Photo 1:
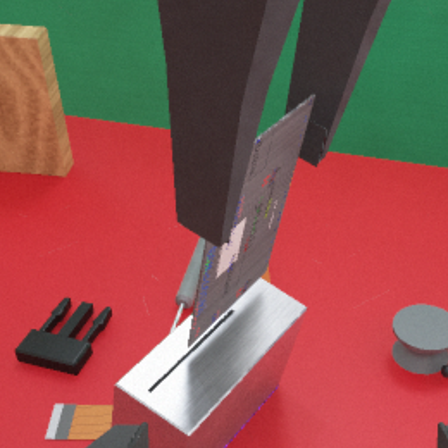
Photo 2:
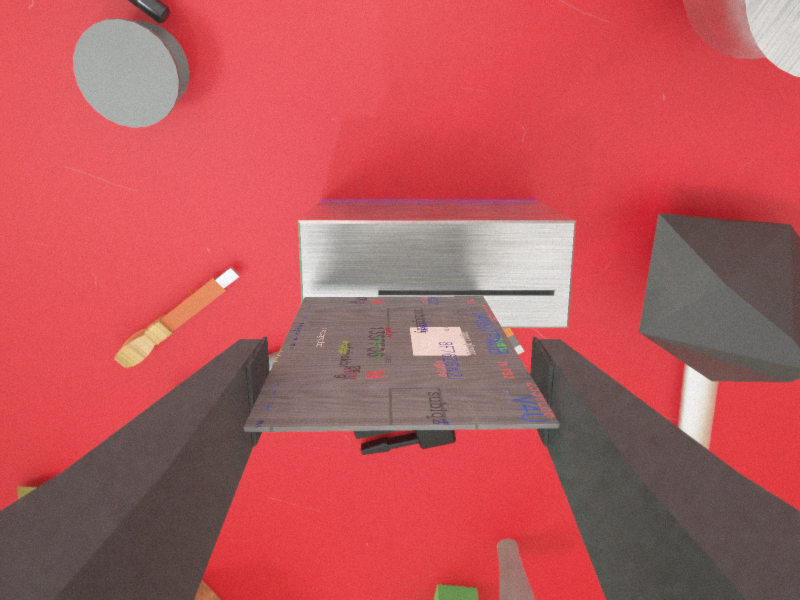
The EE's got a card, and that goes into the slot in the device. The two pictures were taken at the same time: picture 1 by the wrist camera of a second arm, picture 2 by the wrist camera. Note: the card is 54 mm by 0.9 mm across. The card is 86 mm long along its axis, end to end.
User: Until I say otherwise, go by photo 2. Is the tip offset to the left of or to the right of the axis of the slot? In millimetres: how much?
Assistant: 22.4 mm left

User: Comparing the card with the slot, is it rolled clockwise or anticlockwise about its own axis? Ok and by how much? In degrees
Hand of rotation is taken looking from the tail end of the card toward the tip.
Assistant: 0.0°

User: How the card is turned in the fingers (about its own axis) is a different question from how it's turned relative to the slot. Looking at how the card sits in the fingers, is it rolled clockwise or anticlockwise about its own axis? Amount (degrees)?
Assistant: 0.0°

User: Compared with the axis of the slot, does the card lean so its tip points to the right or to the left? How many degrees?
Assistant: 1.5° left

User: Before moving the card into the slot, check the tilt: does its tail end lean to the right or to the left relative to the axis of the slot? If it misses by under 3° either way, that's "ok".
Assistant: ok
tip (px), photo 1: [228, 307]
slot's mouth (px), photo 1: [193, 348]
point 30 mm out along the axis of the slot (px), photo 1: [204, 296]
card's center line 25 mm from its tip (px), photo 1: [238, 264]
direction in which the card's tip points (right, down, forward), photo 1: [-0.22, 0.57, 0.79]
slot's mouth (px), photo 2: [466, 293]
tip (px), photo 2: [394, 297]
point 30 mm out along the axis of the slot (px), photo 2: [477, 321]
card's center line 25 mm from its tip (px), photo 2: [395, 322]
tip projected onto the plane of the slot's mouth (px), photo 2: [394, 293]
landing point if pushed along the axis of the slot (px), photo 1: [226, 316]

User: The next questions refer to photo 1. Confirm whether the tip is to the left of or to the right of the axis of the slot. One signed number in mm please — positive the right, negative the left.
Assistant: 9.8
